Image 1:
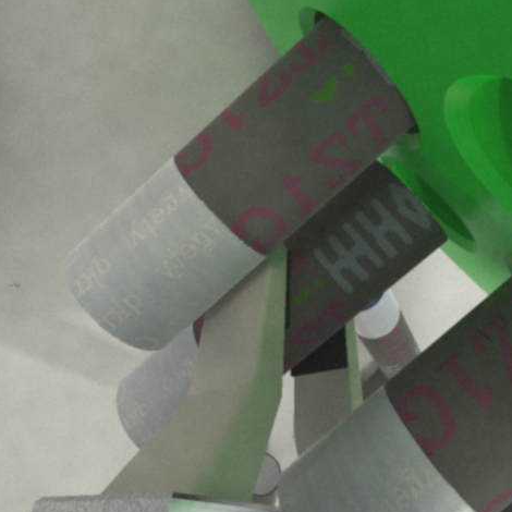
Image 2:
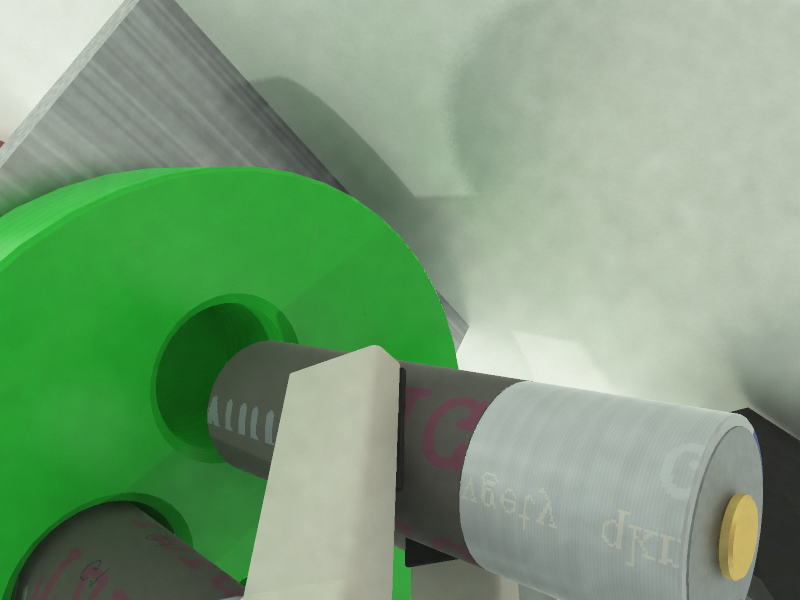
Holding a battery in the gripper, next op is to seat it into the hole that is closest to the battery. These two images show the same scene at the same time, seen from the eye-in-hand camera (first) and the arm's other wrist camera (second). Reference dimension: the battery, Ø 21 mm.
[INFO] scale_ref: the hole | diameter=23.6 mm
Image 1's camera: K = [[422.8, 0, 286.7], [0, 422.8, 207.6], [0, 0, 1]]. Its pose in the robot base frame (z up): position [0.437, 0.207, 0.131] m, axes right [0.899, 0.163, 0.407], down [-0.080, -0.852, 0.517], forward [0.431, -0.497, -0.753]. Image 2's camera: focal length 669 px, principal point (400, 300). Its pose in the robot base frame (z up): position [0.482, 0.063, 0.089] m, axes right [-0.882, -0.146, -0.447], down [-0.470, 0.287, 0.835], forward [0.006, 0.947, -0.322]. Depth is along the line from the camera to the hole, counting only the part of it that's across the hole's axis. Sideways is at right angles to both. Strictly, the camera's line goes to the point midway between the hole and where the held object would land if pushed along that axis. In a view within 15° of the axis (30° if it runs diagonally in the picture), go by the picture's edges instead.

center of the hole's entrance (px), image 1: (427, 203)
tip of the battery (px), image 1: (410, 198)
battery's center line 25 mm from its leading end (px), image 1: (313, 280)
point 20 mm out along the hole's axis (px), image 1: (353, 268)
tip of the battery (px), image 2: (265, 405)
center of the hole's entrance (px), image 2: (232, 378)
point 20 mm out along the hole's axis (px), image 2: (312, 408)
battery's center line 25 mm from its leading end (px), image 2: (373, 435)
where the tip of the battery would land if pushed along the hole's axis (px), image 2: (255, 401)
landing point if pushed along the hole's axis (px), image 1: (420, 189)

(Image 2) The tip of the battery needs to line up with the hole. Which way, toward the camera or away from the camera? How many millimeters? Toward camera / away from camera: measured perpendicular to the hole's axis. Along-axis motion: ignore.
5.9 mm toward

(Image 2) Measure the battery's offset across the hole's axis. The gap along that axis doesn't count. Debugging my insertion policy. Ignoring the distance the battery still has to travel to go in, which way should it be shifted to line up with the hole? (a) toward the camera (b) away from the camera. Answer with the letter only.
a

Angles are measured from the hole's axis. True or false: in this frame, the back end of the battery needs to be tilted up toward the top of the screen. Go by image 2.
False

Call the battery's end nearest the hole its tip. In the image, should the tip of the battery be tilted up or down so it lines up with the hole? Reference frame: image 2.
up

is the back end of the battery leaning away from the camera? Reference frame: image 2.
no

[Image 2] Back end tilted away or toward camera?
toward

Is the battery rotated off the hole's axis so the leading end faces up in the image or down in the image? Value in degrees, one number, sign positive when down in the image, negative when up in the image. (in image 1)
1
